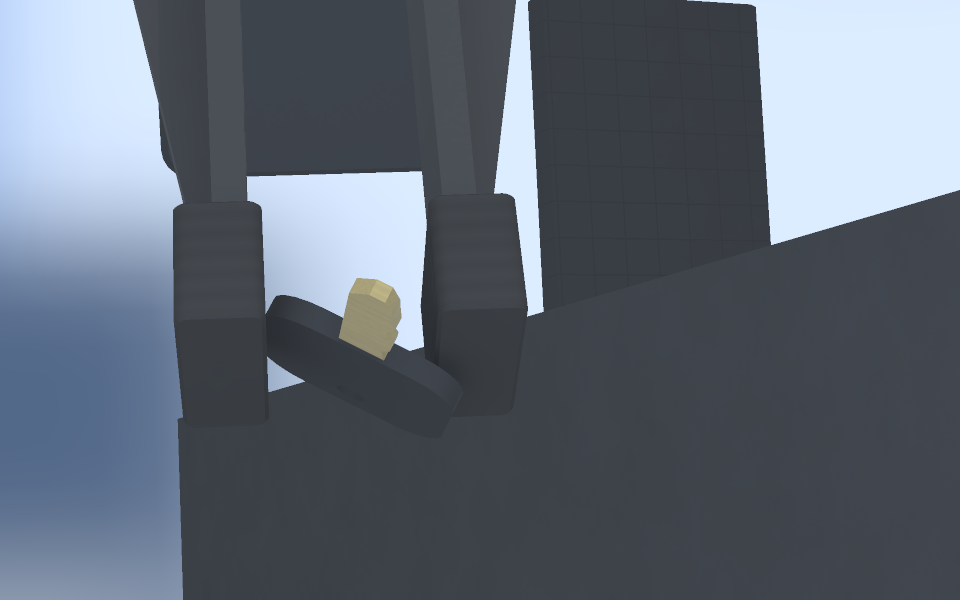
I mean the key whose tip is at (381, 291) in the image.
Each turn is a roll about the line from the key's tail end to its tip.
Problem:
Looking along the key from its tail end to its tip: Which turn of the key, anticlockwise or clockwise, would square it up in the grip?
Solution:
Clockwise
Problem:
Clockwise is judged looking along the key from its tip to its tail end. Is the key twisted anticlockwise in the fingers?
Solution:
No
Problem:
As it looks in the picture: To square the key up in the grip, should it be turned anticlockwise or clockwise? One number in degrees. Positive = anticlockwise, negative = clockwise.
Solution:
29
